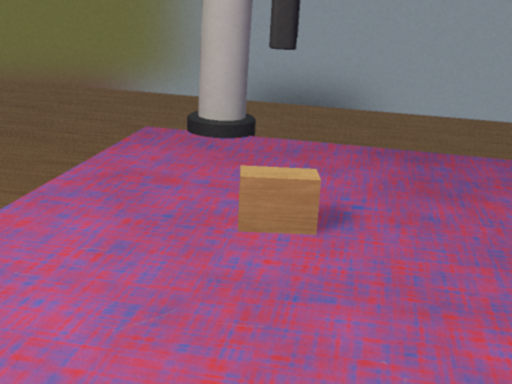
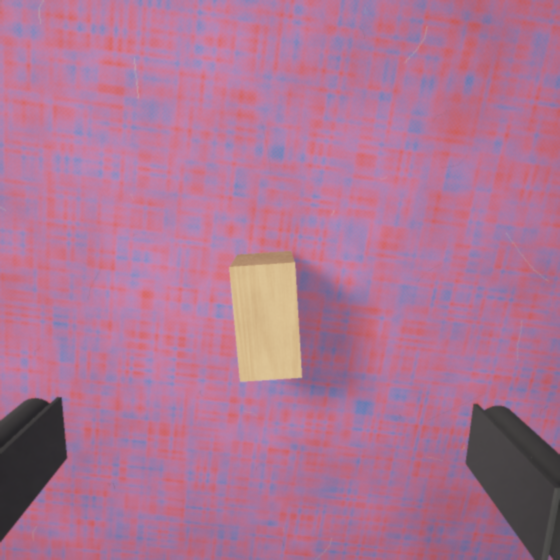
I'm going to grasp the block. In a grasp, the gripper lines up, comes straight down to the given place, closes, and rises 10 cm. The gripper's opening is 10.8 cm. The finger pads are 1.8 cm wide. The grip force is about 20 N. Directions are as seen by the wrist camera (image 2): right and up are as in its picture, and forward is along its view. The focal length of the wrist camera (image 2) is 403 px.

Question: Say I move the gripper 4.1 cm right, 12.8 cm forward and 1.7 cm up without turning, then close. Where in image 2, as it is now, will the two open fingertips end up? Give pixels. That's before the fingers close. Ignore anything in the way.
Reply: [253, 317] and [437, 321]

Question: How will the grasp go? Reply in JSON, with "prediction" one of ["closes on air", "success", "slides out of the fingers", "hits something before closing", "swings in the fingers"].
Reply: {"prediction": "hits something before closing"}

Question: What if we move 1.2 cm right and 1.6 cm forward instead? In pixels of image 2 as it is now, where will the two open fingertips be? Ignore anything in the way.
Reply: [131, 408] and [482, 414]

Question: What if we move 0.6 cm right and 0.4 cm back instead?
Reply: [79, 433] and [499, 440]
